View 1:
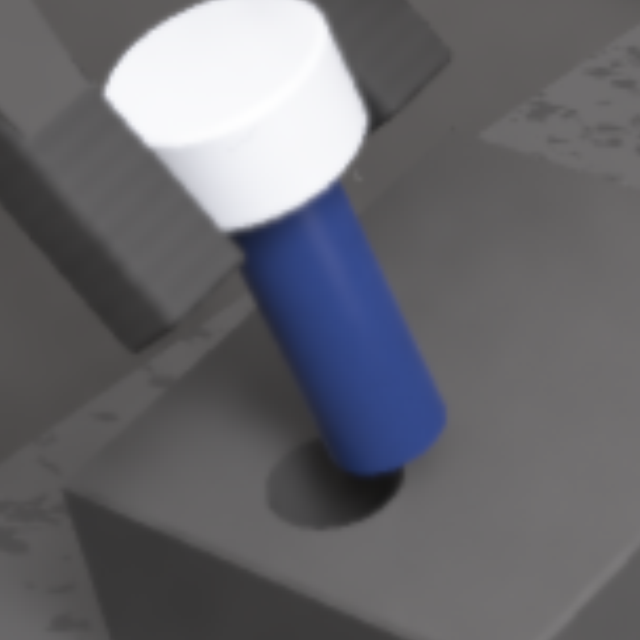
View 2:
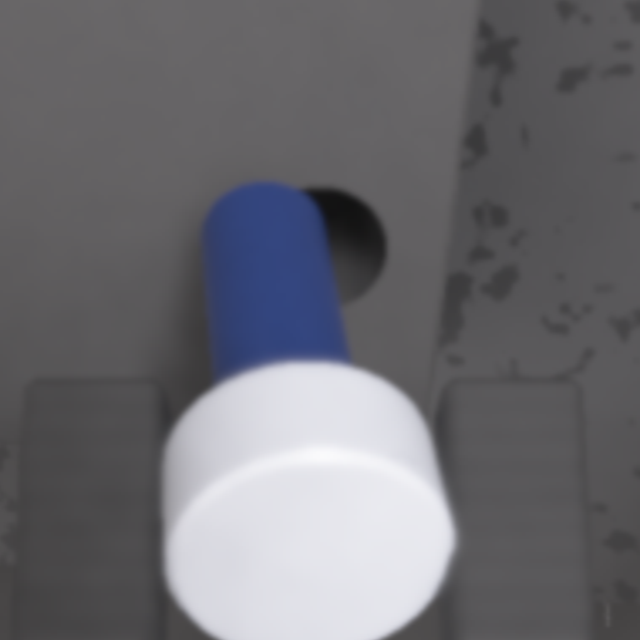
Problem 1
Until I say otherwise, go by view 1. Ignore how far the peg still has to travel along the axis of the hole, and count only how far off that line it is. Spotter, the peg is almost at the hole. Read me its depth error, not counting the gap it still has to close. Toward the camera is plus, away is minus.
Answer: -1.5 mm
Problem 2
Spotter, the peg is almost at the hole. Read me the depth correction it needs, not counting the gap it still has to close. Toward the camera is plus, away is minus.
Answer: +1.5 mm
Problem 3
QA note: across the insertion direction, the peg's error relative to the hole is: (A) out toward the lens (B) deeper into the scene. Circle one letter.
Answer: B
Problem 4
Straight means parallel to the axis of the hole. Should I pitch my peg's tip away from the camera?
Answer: Yes.
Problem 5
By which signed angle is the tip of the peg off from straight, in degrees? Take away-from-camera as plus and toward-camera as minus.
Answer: -2°
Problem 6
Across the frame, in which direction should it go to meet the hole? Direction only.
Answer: left
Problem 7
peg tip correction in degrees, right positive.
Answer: -8
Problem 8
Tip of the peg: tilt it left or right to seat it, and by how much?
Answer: Left by 8°
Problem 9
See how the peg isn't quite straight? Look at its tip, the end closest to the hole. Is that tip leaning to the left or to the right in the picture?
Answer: Right
